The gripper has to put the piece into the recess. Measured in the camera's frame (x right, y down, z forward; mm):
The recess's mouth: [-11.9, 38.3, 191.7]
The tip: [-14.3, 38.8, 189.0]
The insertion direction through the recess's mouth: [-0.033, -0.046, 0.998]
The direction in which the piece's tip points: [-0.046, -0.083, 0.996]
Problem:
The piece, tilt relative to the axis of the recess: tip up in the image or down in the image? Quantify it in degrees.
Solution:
Up, 2°

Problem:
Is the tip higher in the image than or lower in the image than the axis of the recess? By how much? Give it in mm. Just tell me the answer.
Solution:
Lower, 0.4 mm

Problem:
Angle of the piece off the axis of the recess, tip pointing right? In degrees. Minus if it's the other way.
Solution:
-1

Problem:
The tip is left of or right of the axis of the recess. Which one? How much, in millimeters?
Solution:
Left, 2.4 mm
